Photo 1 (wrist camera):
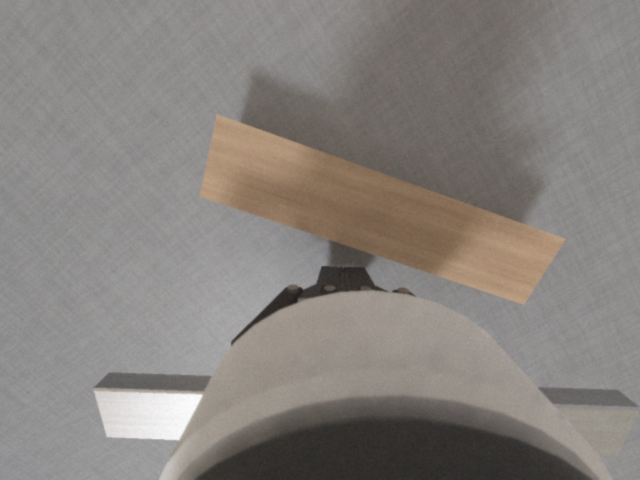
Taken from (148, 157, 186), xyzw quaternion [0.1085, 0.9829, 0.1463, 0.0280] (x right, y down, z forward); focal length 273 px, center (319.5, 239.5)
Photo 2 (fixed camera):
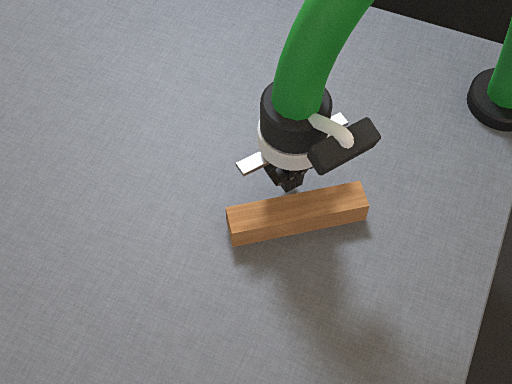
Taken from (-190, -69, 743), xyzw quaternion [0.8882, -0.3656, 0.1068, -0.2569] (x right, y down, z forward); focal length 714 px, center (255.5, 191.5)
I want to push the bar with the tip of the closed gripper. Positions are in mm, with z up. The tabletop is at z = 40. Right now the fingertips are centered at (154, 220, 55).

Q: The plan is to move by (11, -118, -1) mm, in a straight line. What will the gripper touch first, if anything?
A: The bar
